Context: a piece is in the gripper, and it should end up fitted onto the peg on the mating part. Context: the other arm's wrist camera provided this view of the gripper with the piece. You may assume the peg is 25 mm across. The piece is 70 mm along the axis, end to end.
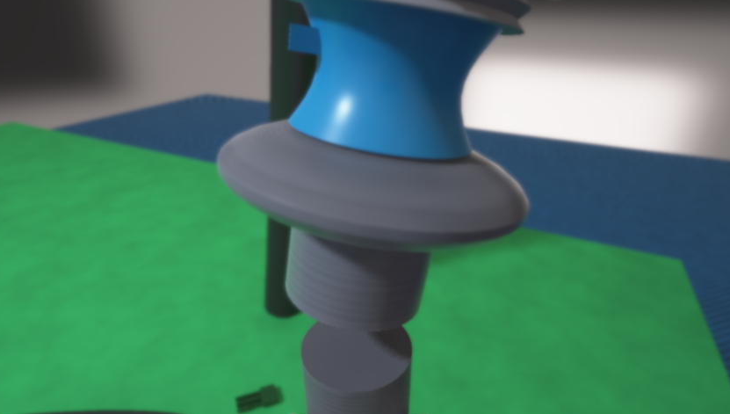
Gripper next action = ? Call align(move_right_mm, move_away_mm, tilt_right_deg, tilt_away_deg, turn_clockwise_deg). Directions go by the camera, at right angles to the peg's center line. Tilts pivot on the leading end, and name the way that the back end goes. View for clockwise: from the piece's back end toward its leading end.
align(0.3, -2.6, -10, -5, 0)
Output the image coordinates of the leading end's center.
(353, 289)
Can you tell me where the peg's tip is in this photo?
(356, 345)
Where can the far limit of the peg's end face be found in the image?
(355, 308)
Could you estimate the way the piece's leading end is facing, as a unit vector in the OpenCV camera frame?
[-0.15, 0.93, 0.35]
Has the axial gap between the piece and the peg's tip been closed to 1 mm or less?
no
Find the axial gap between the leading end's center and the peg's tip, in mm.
13.6 mm
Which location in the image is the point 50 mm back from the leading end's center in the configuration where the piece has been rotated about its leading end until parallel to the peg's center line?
(347, 41)
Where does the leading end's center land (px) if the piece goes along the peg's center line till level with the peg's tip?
(354, 337)
